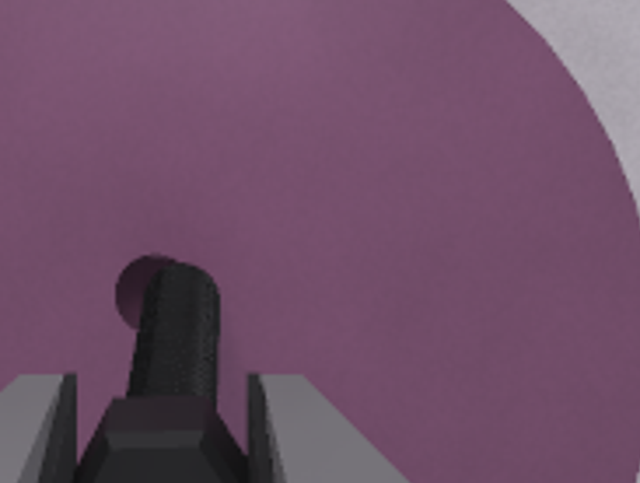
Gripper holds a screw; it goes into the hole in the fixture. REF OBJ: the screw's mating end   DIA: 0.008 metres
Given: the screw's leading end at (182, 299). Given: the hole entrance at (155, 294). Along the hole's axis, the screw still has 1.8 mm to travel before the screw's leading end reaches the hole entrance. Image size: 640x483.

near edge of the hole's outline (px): (159, 254)
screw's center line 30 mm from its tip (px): (167, 437)
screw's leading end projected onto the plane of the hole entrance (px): (182, 293)
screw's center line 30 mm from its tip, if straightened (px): (174, 424)
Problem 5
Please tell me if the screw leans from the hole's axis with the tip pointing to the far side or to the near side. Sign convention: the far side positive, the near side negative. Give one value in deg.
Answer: -2.1
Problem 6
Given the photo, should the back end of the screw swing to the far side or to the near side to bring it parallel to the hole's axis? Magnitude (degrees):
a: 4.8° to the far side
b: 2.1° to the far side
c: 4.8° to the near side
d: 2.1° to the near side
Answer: d
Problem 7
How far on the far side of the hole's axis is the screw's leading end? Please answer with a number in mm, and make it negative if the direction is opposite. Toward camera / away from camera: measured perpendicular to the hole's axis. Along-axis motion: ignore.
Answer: -0.5
